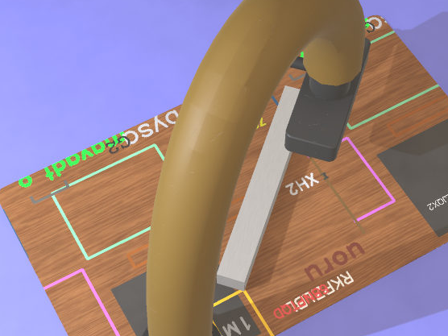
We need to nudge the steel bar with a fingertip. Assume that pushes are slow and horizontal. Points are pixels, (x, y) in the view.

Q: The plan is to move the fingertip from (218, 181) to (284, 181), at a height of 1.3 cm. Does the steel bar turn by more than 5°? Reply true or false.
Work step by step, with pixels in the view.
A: In the view, it goes mostly right.
The center of mass is at (265, 183).
The push's line passes through the center of mass.
Pushing right, through the center of mass, slides it with almost no turn.
Answer: false
